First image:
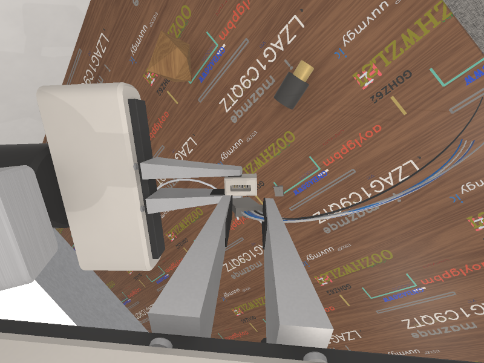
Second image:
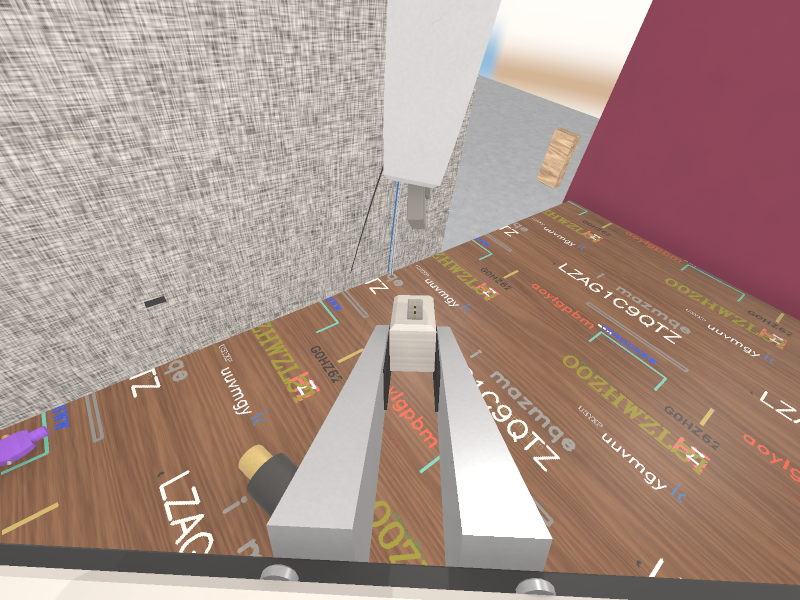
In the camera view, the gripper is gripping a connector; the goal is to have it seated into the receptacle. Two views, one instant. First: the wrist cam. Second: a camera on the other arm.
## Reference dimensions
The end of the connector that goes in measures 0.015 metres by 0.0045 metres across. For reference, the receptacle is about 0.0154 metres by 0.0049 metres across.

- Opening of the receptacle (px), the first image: (240, 188)
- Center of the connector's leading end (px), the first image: (238, 201)
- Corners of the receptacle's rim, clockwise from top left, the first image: (230, 185), (250, 184), (251, 191), (230, 191)
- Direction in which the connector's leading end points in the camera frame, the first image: [-0.36, -0.23, 0.90]
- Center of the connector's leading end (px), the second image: (416, 225)
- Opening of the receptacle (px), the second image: (414, 308)
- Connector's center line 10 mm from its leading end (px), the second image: (417, 191)
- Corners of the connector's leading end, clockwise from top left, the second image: (406, 219), (422, 219), (425, 229), (411, 229)
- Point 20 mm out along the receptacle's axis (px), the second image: (416, 249)
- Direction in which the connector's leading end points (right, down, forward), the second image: [-0.02, 1.00, 0.01]
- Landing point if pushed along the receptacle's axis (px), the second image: (414, 308)
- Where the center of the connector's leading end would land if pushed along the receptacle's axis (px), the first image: (240, 188)

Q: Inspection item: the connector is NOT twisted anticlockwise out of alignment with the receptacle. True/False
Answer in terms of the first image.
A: True

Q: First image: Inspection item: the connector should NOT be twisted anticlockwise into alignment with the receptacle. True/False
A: False

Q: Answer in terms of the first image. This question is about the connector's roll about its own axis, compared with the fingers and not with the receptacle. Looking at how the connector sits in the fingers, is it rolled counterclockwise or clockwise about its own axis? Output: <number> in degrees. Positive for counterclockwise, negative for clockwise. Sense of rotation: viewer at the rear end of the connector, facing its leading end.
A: 1

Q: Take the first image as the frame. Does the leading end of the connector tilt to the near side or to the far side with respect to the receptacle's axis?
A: Far side

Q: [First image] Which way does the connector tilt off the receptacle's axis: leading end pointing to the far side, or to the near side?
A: Far side

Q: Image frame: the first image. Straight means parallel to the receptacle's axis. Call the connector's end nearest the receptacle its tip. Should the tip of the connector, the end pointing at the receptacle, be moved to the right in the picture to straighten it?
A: Yes

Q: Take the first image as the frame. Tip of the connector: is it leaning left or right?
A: Left.
